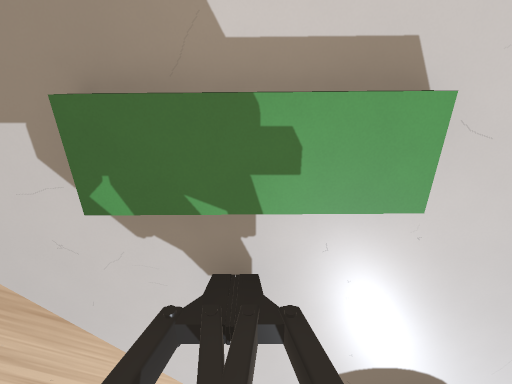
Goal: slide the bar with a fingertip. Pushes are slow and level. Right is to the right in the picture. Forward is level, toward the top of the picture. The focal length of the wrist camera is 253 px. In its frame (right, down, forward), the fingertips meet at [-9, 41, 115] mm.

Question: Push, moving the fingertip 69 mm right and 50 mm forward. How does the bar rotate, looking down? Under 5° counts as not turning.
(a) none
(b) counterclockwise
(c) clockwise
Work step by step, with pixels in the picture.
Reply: The push goes from [235, 282] to [413, 178].
In the picture, it goes mostly right.
The center of mass is at [253, 154].
The push's line passes below the center of mass.
Pushing right, below the center of mass, turns it counterclockwise.
Answer: b

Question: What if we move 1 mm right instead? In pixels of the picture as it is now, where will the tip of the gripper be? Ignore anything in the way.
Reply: [237, 282]

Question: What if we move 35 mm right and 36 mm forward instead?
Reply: [320, 211]

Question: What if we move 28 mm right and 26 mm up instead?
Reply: [307, 333]
